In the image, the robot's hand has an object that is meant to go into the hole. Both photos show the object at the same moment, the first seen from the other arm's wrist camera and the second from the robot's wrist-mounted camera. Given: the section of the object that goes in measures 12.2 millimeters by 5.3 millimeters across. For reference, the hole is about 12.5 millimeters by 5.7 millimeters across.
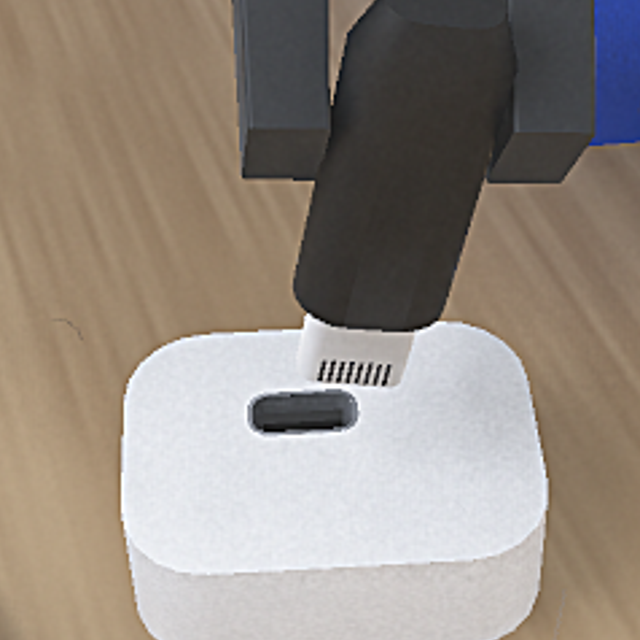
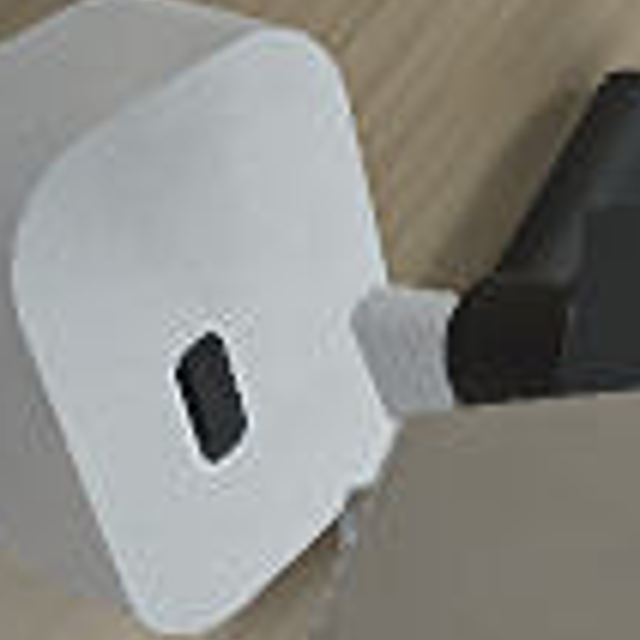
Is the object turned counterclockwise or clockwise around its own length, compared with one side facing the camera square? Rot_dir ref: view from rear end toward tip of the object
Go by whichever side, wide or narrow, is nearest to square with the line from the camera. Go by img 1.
counterclockwise

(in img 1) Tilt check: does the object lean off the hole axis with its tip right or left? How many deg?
11° left

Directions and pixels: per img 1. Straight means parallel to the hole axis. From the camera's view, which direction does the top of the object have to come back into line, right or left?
Left

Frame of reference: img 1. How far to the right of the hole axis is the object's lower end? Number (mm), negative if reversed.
6

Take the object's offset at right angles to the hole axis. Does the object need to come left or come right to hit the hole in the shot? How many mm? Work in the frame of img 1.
Left, 6 mm

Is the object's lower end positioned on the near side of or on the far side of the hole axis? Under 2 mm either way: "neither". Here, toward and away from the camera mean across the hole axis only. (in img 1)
near side

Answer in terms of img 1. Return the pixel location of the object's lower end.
(349, 368)

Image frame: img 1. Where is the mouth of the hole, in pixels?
(302, 412)

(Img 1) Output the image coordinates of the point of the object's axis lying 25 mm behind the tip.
(391, 208)

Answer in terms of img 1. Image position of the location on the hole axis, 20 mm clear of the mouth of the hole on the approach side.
(297, 299)

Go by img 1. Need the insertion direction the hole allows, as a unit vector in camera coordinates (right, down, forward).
[0.05, 0.75, 0.66]

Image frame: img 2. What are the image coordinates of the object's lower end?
(388, 355)

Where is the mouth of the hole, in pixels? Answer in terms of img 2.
(212, 399)

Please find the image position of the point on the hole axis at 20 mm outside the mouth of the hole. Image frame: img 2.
(395, 471)

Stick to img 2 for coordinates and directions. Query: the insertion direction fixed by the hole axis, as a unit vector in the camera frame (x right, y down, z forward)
[-0.87, -0.27, 0.42]

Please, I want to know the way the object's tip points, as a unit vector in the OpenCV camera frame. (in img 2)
[-0.84, -0.12, 0.53]

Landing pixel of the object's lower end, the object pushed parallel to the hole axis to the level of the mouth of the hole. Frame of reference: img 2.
(251, 306)

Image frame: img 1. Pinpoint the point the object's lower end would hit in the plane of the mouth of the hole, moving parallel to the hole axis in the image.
(351, 452)
